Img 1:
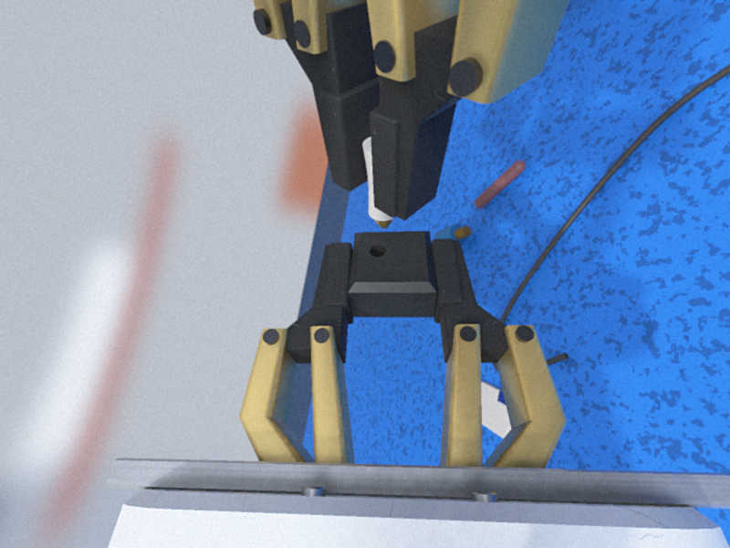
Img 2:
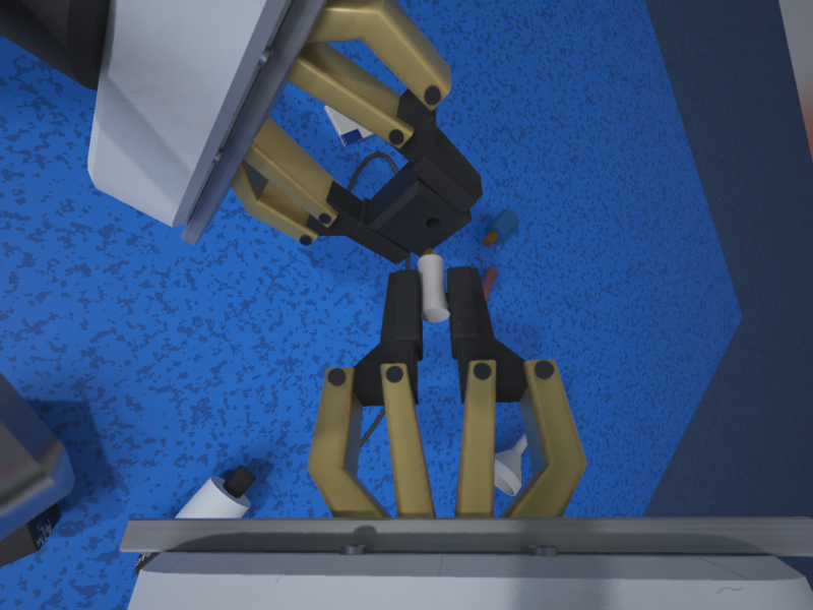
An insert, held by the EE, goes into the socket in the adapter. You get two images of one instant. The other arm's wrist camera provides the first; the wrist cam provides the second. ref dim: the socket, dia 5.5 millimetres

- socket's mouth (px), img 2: (433, 223)
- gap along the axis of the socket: 11.3 mm
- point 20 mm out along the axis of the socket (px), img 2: (437, 267)
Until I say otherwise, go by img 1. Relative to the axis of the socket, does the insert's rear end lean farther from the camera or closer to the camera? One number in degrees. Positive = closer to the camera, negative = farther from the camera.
0
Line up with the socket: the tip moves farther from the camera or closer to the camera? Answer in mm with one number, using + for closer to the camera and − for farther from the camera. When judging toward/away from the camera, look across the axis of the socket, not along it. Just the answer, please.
-0.5
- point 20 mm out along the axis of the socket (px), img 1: (374, 201)
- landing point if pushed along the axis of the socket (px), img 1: (385, 251)
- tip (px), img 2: (429, 250)
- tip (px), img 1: (384, 225)
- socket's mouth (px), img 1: (377, 250)
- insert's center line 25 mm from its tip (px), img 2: (434, 312)
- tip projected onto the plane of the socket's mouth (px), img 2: (427, 227)
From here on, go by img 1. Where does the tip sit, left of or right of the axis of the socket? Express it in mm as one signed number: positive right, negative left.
2.6
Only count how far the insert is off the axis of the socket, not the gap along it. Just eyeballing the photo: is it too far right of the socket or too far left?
It's too far right.
